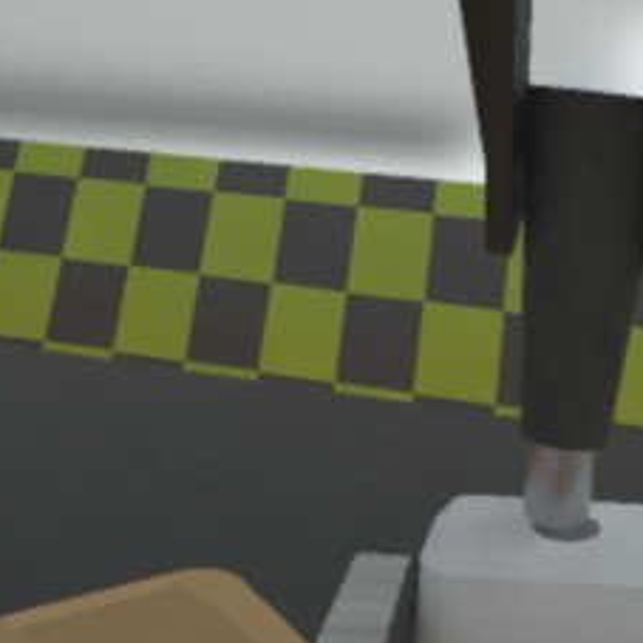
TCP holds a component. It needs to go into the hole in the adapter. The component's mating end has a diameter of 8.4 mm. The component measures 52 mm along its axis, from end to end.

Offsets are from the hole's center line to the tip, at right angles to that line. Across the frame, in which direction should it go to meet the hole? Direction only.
right
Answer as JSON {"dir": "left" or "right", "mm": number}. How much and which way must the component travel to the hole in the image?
{"dir": "right", "mm": 1}
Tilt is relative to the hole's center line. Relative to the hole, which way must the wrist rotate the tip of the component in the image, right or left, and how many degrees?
Right, 4 degrees
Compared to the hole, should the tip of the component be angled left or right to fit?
Right.
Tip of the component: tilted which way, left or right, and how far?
4° to the left
